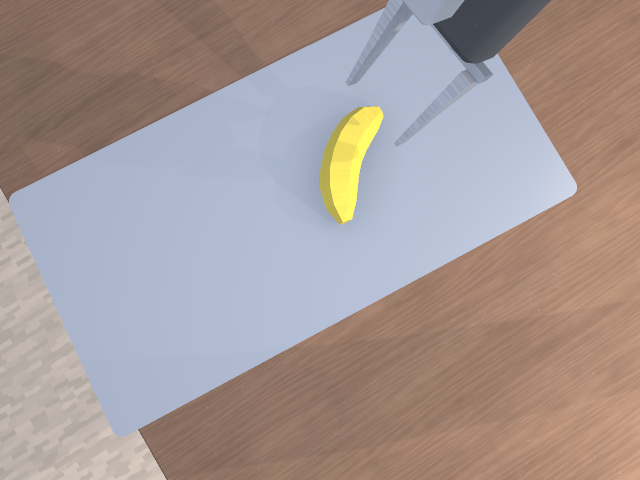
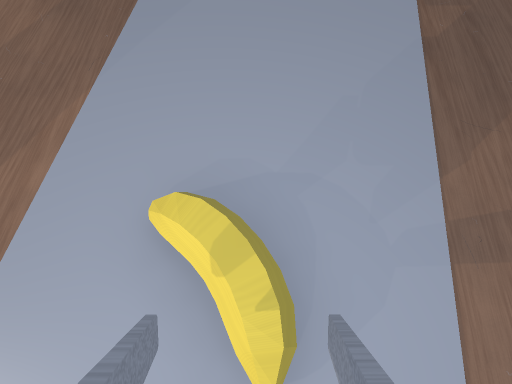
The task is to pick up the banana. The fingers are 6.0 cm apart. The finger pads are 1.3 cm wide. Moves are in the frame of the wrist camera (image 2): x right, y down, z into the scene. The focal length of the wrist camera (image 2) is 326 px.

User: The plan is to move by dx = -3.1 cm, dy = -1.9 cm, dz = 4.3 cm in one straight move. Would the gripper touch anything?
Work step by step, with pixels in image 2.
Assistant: Path of the gripper's tip: (243, 330) to (183, 254)
Height above the table: 4.8 cm to 1.9 cm
After 3.2 cm, a finger hits the banana at (274, 293).
Answer: Yes.

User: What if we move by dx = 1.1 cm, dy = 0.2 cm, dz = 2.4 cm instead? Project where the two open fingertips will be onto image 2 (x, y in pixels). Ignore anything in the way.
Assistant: (199, 312) and (340, 311)
